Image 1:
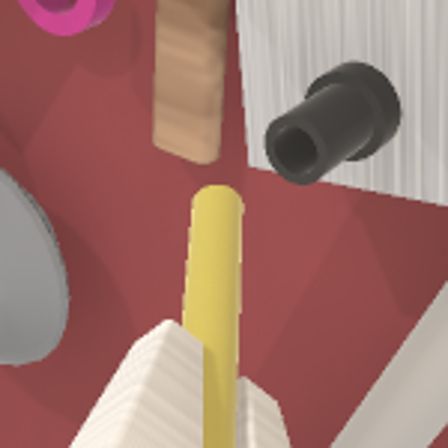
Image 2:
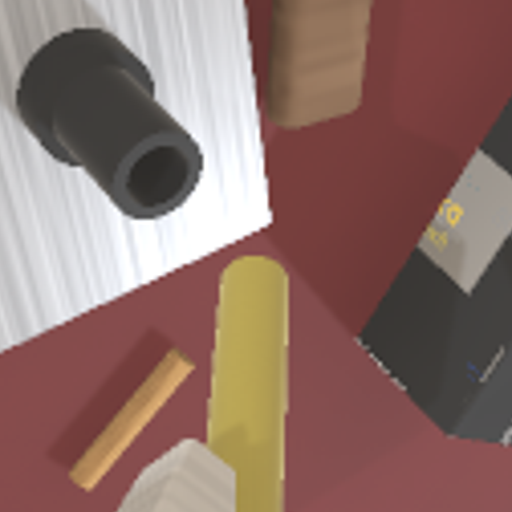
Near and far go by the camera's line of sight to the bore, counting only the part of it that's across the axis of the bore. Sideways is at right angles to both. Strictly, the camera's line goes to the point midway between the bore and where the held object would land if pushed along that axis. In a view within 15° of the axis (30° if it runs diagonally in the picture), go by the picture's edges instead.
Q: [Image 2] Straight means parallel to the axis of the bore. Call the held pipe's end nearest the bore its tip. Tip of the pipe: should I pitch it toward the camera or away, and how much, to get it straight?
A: Toward, 24°

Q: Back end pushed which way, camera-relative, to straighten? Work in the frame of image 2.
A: Away from the camera.

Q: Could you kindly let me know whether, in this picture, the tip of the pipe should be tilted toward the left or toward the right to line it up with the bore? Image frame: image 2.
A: The tip should be tilted toward the left.
